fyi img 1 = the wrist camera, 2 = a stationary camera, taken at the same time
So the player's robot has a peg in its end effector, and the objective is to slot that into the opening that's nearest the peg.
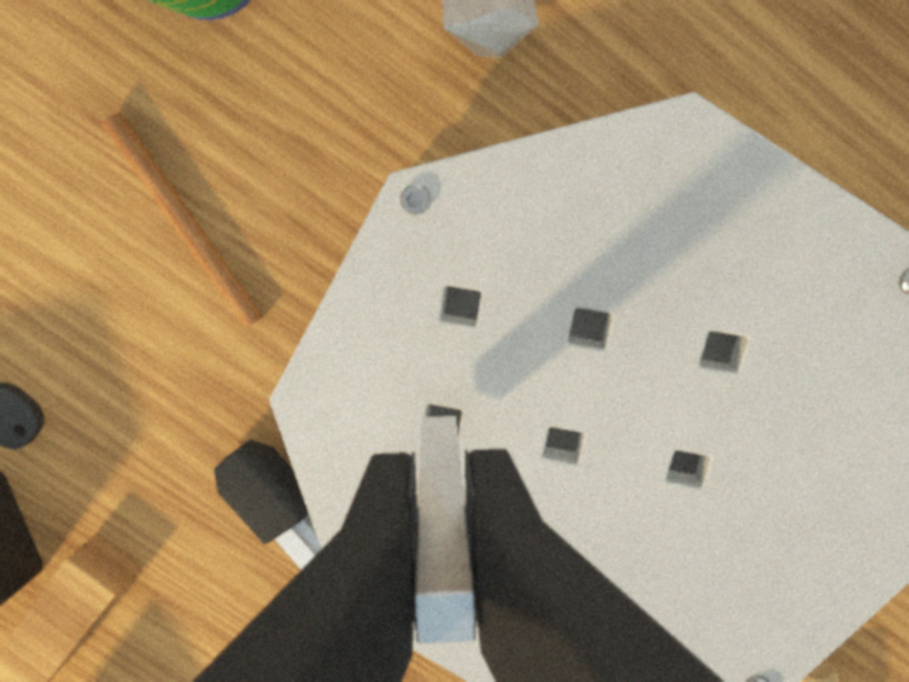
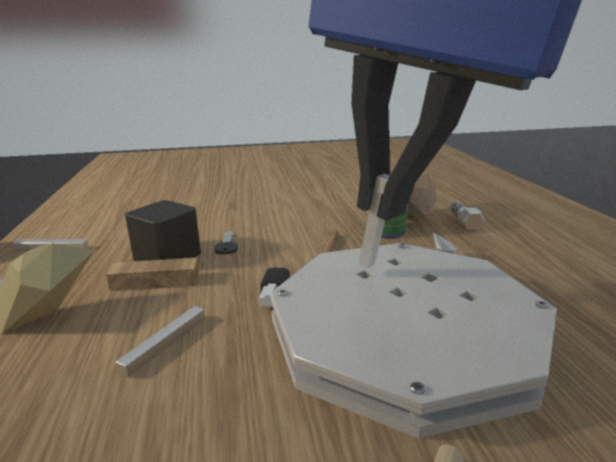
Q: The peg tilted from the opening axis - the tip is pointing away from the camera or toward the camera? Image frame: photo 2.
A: away
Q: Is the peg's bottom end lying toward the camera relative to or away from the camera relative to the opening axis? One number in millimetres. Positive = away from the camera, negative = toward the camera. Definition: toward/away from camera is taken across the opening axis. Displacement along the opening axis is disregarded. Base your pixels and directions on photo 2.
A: 1
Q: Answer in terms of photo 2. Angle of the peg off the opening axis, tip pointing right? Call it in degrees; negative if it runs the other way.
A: -9
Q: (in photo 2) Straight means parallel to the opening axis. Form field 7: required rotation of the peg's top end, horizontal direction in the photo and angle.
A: Left, 9°
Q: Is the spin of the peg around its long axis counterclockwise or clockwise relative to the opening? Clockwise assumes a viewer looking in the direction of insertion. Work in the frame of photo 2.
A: counterclockwise
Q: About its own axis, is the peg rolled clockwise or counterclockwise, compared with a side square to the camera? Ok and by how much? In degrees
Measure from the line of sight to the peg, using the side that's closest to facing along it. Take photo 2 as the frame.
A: Can't tell exactly from this view: probably between 55 degrees clockwise and 16 degrees clockwise. I'd look again from closer, or from another side.
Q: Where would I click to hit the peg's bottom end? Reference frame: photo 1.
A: (439, 432)
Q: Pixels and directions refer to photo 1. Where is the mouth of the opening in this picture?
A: (442, 423)
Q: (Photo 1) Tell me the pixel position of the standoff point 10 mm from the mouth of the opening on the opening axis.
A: (436, 441)
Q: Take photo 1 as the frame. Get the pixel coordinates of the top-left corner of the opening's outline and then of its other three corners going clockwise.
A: (427, 403), (462, 410), (457, 442), (423, 435)
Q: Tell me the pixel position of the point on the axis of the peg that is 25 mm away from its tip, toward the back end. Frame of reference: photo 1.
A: (440, 485)
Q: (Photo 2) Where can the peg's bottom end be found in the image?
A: (366, 264)
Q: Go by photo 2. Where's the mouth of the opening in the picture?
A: (364, 274)
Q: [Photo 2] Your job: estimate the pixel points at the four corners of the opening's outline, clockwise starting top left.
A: (355, 273), (365, 269), (374, 274), (364, 278)
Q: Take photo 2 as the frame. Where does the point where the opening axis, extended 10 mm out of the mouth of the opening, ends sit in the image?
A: (365, 260)
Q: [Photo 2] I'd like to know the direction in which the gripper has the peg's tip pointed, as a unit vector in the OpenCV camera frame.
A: [-0.13, 0.88, 0.46]
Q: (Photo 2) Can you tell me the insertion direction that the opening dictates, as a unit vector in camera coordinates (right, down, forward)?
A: [0.02, 0.92, 0.38]
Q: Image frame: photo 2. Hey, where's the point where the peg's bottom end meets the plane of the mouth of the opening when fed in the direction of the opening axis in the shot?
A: (366, 273)
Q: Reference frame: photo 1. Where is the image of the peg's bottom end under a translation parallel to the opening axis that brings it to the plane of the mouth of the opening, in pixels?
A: (443, 419)
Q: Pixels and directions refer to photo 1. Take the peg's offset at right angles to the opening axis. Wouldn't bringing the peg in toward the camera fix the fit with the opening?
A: No
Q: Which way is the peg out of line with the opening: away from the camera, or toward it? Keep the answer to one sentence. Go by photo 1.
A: It is out of line toward the camera.
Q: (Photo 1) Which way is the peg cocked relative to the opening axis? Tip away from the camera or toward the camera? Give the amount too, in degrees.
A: 5 degrees away
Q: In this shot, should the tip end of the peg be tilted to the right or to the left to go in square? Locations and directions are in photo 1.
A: It should be tilted to the right.
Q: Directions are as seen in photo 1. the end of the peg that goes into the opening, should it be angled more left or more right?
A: right
